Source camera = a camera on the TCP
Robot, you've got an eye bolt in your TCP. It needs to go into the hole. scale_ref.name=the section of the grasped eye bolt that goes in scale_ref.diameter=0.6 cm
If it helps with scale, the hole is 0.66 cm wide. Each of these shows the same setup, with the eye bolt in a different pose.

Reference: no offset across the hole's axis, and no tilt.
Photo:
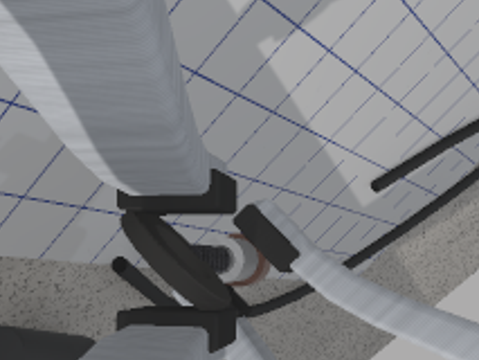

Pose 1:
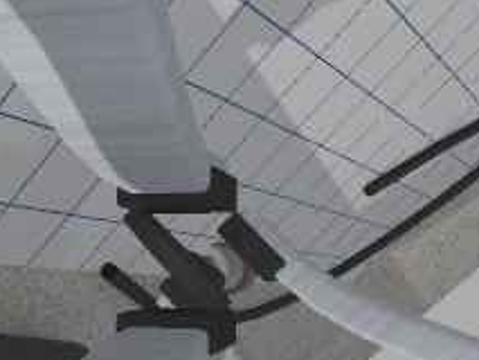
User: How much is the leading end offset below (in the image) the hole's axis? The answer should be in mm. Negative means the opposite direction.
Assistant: 2.7
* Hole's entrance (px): (204, 269)
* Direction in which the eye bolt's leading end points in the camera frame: [0.22, 0.11, 0.97]

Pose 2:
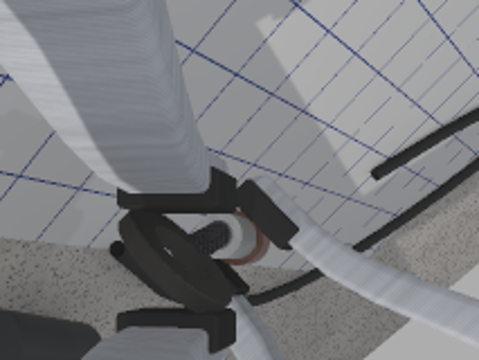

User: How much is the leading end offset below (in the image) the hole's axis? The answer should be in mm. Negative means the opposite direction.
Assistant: -0.1
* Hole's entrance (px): (218, 234)
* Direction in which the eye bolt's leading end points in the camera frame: [0.26, -0.17, 0.95]

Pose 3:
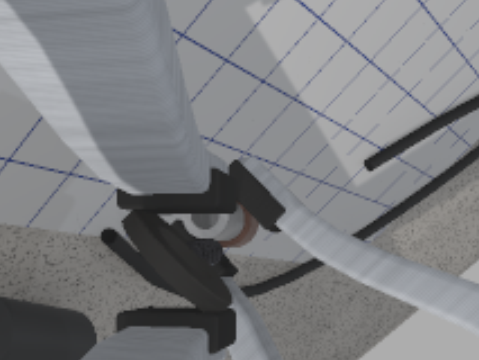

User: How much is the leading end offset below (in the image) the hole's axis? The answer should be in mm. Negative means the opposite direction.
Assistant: 8.3
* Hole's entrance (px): (205, 214)
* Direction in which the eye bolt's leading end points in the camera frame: [0.21, -0.07, 0.98]

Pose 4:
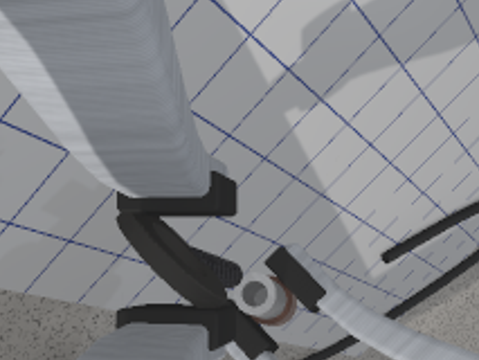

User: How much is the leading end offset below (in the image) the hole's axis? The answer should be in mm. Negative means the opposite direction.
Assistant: -2.3
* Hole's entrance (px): (254, 293)
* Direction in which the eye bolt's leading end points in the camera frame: [0.35, 0.09, 0.93]

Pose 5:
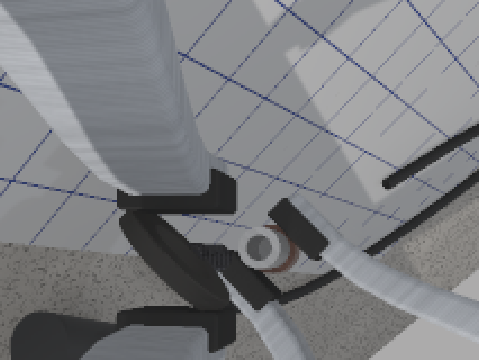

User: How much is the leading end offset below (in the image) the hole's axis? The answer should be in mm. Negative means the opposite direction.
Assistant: 2.6
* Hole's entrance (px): (258, 247)
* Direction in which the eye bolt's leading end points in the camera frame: [0.27, -0.03, 0.96]

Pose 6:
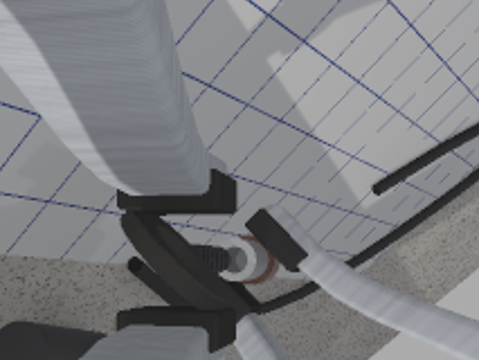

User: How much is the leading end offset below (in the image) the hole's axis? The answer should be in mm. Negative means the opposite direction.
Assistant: 0.0
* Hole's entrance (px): (234, 259)
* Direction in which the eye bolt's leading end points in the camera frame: [0.26, -0.02, 0.97]

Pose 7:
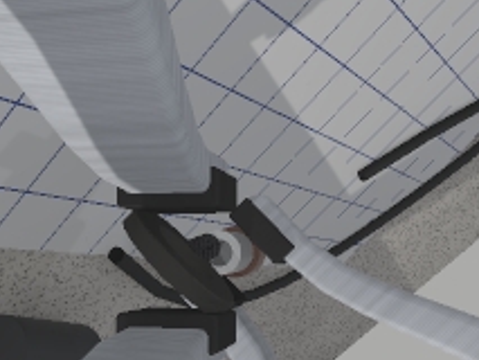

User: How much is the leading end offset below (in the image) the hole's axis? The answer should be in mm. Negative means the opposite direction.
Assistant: -1.6
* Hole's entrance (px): (218, 252)
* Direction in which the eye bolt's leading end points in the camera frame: [0.18, -0.10, 0.98]
